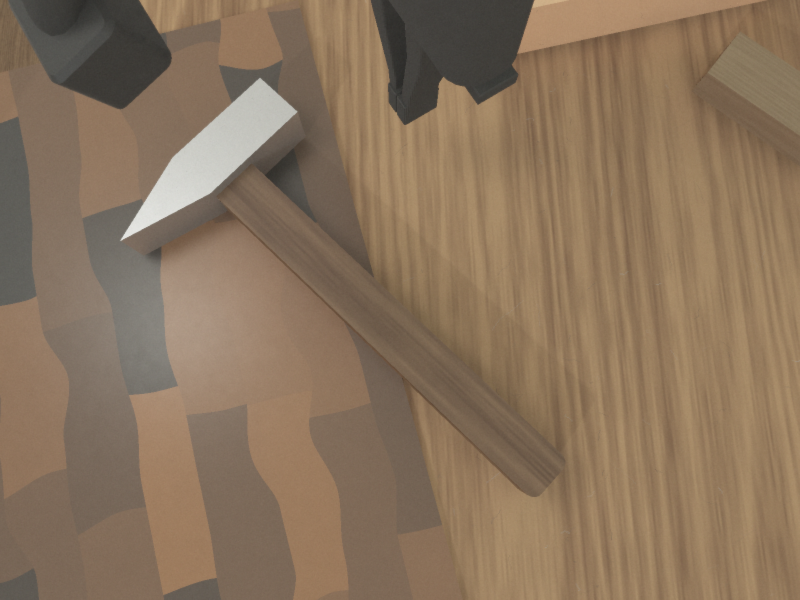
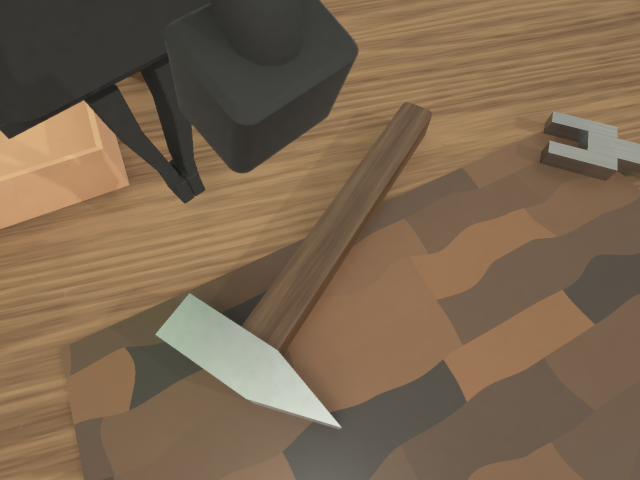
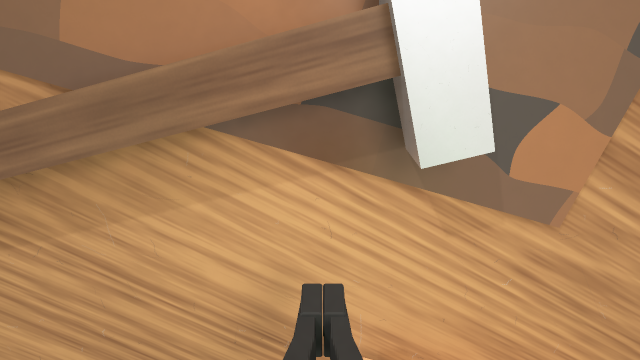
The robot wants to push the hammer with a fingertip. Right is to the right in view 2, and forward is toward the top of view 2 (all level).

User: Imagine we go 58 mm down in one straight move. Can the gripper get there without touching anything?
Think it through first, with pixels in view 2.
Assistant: Path of the gripper's tip: (186, 188) to (211, 235)
Height above the table: 48 mm to -10 mm
After 49 mm, a finger hits the table at (223, 230).
Answer: No.
